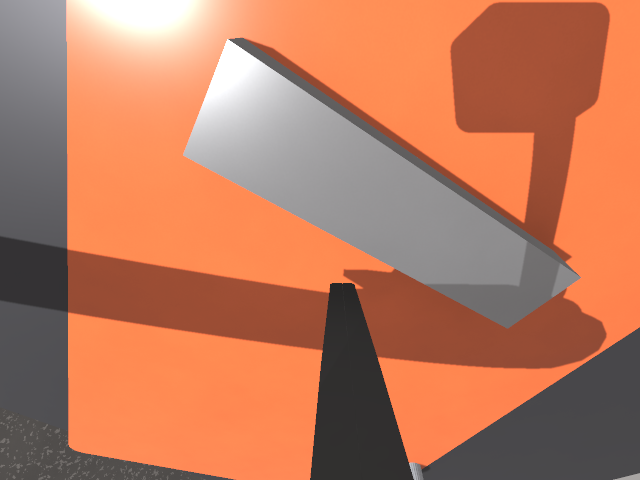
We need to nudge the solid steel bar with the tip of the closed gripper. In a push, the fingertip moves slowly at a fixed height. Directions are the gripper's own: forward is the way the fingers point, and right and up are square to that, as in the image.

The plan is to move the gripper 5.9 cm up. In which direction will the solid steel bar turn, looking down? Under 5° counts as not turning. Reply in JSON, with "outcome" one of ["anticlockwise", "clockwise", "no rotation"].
{"outcome": "clockwise"}
